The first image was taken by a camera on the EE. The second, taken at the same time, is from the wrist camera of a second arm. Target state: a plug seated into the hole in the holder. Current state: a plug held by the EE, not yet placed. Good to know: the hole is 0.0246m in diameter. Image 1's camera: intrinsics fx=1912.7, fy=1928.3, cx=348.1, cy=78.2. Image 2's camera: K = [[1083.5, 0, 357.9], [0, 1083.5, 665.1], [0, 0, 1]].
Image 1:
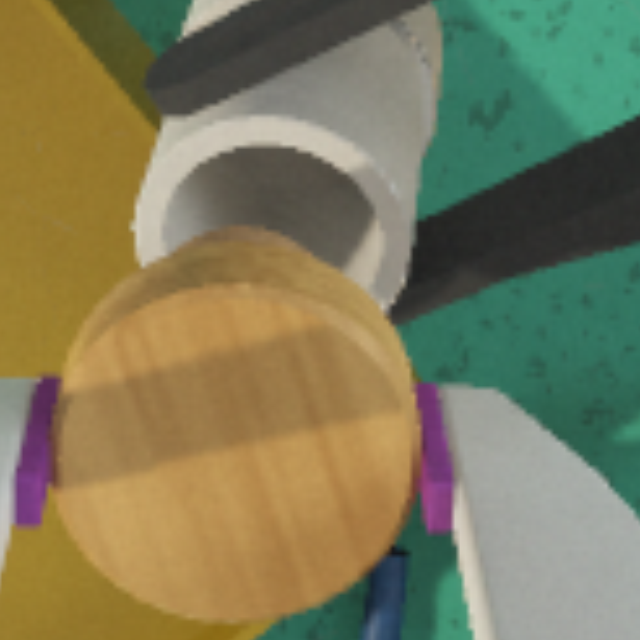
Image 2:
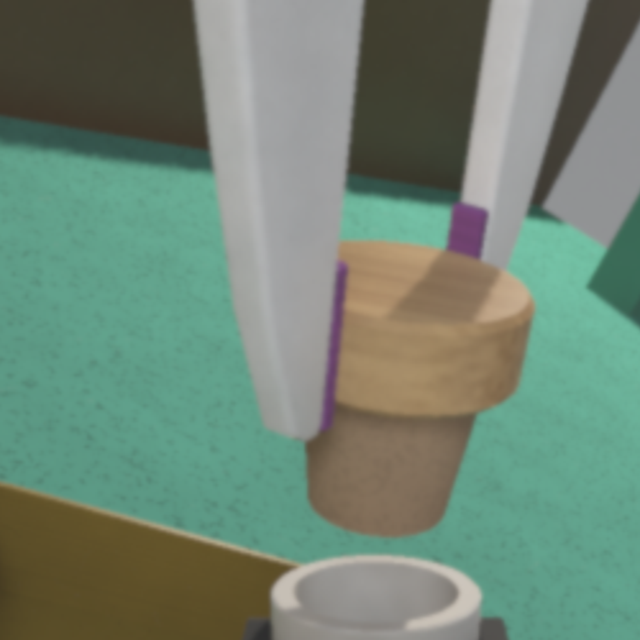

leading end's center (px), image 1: (240, 315)
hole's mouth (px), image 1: (271, 241)
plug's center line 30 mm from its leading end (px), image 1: (236, 452)
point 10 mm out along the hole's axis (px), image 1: (260, 292)
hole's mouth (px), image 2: (375, 590)
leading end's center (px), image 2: (376, 501)
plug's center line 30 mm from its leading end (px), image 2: (404, 294)
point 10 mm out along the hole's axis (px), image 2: (376, 525)
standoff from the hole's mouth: 13 mm
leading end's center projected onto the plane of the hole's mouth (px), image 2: (375, 584)
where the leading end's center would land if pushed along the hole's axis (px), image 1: (255, 248)
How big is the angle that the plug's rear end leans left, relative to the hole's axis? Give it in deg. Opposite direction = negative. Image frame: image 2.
-6
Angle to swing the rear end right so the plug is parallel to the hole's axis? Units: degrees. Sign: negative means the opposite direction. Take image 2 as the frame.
-6
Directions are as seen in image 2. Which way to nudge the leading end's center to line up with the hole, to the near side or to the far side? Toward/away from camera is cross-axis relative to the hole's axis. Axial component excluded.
near side
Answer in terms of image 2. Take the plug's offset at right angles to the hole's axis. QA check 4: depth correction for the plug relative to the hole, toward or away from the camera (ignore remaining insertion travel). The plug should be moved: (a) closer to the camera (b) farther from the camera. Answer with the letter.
a
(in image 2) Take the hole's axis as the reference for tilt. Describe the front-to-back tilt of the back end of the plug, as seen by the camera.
Leaning toward the camera
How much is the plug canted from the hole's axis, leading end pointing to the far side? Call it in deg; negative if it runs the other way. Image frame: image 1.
12
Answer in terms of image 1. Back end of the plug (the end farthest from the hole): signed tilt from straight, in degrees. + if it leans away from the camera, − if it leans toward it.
-12°
